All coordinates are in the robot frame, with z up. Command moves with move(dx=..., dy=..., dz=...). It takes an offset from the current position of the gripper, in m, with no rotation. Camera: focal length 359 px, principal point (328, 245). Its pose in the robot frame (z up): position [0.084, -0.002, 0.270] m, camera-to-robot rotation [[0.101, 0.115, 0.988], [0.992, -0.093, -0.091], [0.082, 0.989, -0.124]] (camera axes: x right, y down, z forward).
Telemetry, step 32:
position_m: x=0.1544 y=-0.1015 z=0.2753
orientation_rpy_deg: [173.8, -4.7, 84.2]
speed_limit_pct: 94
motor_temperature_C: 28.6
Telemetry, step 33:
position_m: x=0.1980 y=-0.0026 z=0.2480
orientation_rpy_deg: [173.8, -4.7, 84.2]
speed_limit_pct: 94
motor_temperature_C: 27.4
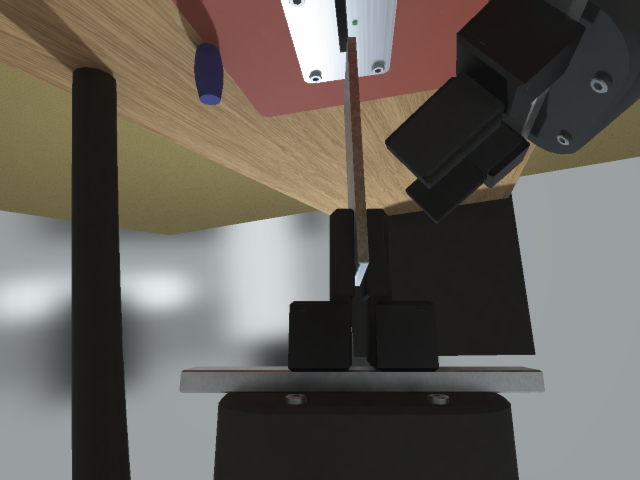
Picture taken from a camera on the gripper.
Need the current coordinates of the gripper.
x=0.1980 y=-0.0026 z=0.2480
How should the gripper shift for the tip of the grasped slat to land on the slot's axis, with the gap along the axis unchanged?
move(dx=-0.0006, dy=-0.0008, dz=0.0000)
